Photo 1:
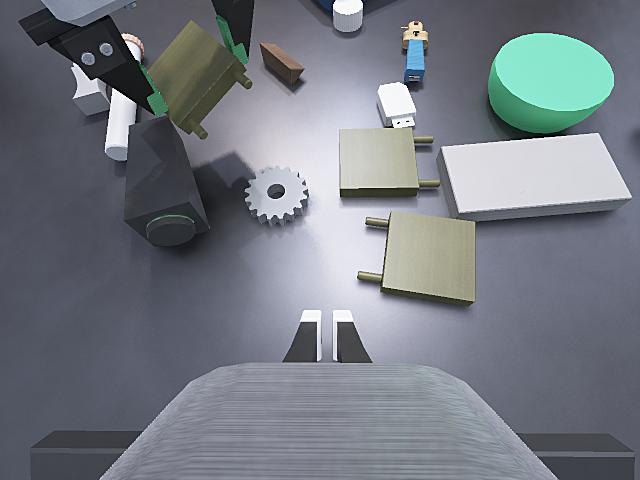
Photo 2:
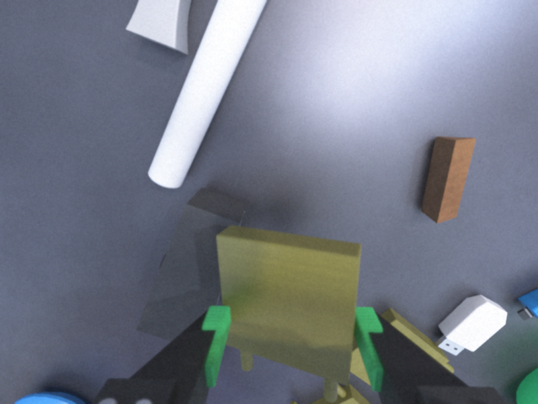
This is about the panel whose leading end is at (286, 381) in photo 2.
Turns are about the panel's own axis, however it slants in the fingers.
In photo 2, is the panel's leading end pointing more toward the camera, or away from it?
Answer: Away

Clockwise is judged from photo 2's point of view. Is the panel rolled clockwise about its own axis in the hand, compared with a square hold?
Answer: Yes

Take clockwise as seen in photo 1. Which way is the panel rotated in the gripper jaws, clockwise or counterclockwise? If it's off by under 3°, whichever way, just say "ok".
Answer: Counterclockwise

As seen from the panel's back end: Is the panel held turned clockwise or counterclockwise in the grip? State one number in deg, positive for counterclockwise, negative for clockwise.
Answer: -20
